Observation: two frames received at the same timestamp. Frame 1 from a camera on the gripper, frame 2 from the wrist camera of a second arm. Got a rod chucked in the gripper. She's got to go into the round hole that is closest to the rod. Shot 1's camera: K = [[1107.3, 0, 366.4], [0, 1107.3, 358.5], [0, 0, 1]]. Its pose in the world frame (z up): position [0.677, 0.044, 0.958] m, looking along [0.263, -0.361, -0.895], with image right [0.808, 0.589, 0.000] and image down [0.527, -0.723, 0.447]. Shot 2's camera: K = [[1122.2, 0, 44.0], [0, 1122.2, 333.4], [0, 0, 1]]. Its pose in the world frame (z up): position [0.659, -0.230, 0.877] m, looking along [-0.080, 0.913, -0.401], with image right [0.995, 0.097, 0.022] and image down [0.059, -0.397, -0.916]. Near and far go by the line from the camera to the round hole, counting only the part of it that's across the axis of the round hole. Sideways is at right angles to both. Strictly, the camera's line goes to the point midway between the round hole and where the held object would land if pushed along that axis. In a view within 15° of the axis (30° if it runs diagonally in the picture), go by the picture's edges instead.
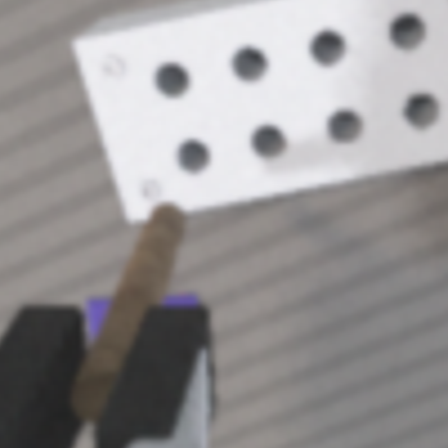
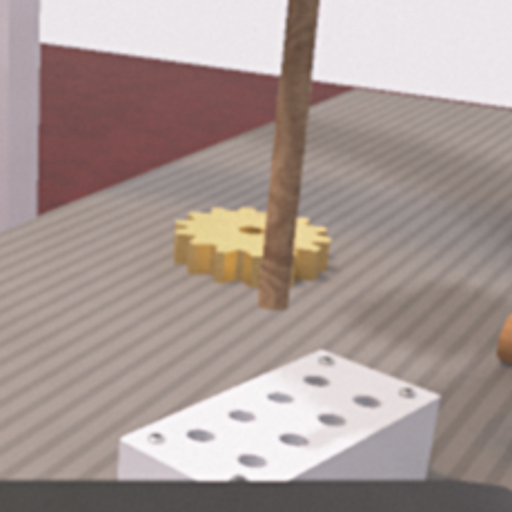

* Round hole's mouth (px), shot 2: (252, 459)
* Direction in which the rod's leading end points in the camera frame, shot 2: [-0.04, 0.96, 0.28]
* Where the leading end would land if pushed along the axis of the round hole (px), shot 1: (197, 157)
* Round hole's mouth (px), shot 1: (193, 157)
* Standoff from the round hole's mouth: 34.5 mm
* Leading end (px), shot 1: (167, 220)
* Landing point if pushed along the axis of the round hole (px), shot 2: (255, 458)
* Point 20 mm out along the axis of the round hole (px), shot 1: (176, 191)
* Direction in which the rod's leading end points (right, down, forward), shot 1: [-0.08, -0.35, 0.93]
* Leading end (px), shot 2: (272, 306)
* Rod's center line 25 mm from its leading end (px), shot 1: (151, 264)

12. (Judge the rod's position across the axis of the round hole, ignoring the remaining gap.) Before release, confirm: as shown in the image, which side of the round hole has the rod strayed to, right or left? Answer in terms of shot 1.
Right

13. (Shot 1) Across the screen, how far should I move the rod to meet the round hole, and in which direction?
0.7 mm to the left
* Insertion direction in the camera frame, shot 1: [0.00, -0.45, 0.89]

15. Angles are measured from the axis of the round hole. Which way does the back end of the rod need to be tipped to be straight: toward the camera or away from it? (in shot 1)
The back end needs to be tipped away from the camera.

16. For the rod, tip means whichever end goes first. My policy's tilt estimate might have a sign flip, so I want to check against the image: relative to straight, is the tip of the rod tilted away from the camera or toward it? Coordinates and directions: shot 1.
The tip is tilted away from the camera.

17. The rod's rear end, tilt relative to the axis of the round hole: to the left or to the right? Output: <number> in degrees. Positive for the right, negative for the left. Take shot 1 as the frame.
+1
